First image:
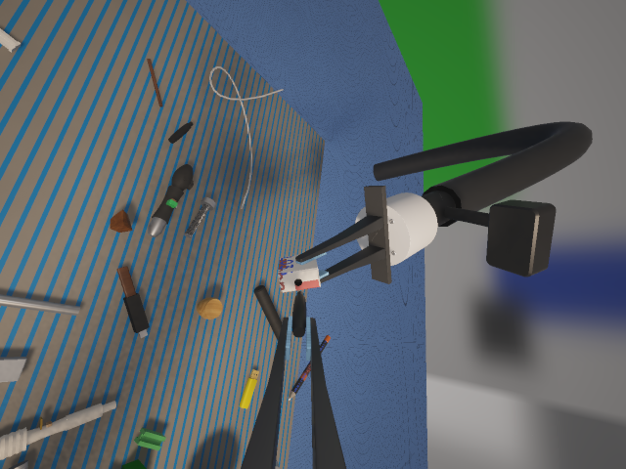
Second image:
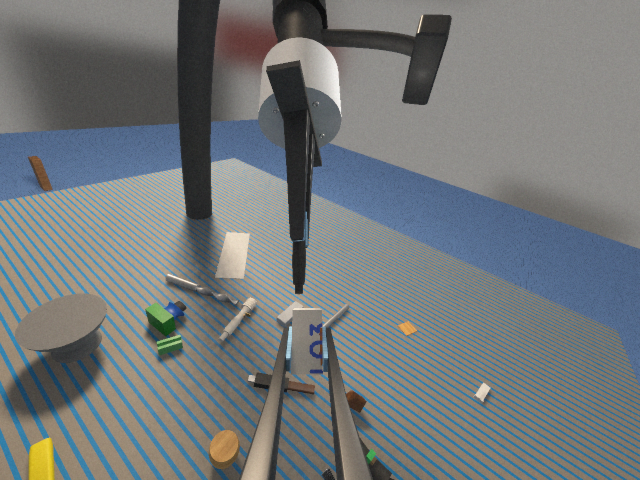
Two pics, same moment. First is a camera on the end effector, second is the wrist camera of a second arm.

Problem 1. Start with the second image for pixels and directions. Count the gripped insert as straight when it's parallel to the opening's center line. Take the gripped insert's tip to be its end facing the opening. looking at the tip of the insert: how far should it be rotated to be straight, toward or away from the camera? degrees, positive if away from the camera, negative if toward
+2.9°
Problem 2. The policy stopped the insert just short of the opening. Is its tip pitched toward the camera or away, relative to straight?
Its tip is pitched toward the camera.
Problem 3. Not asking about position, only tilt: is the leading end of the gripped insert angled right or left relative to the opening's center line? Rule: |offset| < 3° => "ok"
ok
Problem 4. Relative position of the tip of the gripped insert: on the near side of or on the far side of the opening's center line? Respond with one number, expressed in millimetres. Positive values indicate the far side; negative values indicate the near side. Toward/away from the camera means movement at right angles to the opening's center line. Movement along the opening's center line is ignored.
-0.4
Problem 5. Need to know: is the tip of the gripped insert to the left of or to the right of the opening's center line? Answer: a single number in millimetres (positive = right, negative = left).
-4.5
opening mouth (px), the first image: [298, 282]
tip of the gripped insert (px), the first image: [300, 293]
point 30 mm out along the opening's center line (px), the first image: [299, 302]
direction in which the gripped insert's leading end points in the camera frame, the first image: [0.00, -0.30, 0.95]
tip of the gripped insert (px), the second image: [298, 293]
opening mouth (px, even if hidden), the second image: [305, 310]
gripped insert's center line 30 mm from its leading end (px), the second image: [299, 249]
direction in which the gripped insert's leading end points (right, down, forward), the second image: [0.01, 0.93, -0.37]
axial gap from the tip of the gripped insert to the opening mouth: 10.2 mm
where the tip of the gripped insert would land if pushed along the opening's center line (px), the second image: [298, 310]
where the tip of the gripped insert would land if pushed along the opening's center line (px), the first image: [299, 287]
